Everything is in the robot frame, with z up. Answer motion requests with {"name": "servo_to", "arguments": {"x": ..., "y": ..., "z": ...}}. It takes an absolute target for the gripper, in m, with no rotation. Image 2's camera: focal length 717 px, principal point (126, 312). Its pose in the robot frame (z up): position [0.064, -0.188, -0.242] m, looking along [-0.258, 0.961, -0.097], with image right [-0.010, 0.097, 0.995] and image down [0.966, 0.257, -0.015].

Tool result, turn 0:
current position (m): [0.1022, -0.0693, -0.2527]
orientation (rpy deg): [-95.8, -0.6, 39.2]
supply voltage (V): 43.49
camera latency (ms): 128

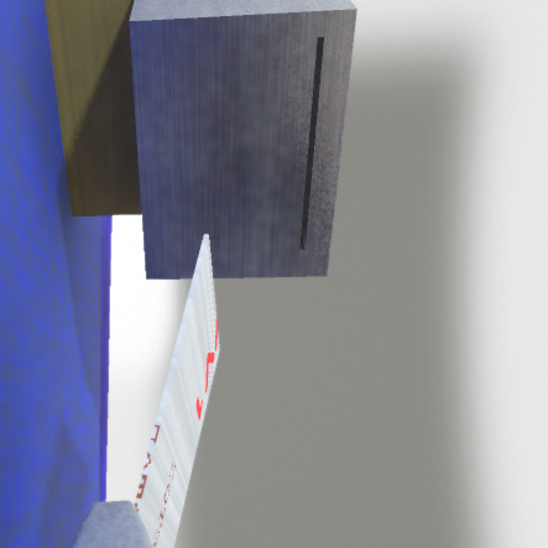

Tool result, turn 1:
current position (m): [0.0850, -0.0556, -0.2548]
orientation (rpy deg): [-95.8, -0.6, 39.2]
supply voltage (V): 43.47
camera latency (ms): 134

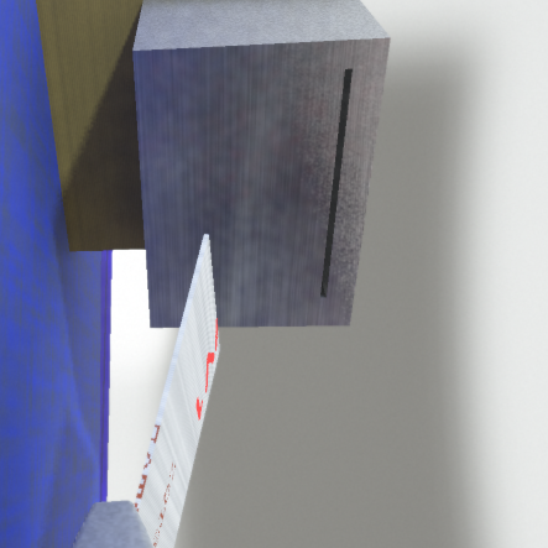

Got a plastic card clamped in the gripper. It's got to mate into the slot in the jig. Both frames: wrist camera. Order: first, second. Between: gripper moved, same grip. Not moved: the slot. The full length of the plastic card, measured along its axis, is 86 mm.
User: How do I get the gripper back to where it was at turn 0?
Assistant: {"name": "servo_to", "arguments": {"x": 0.1022, "y": -0.0693, "z": -0.2527}}
